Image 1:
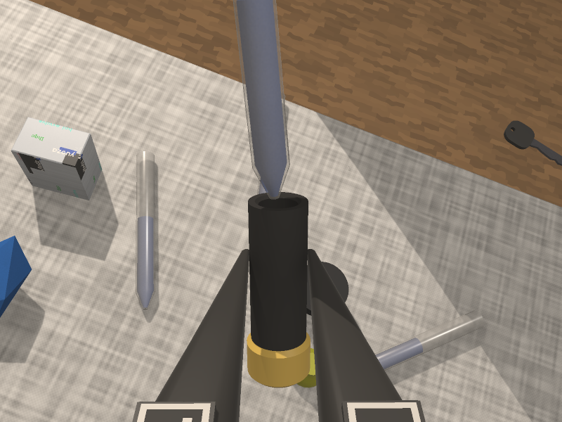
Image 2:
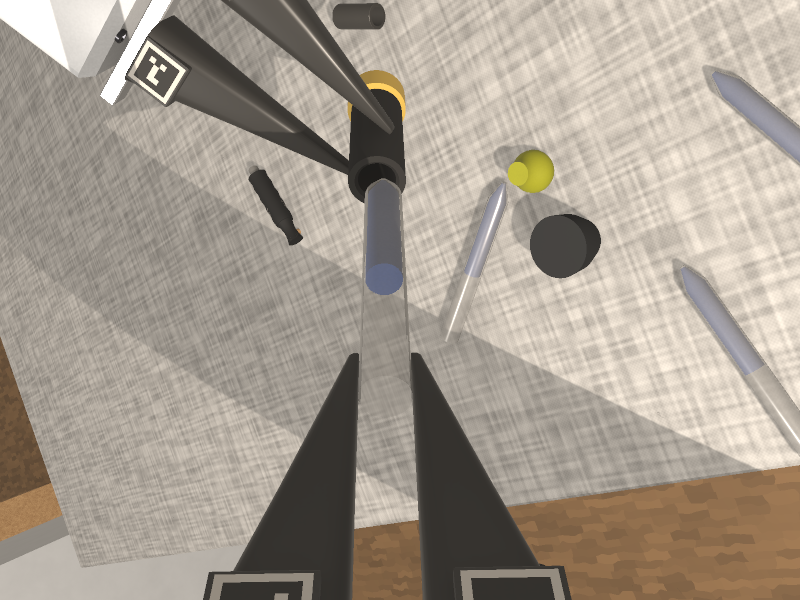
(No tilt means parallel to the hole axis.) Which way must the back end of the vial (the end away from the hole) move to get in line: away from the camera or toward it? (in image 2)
Away from the camera
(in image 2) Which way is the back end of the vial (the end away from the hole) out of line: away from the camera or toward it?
Toward it
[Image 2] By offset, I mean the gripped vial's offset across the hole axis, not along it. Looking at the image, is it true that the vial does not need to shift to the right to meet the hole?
Yes
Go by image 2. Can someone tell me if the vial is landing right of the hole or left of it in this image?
It's landing right of it.
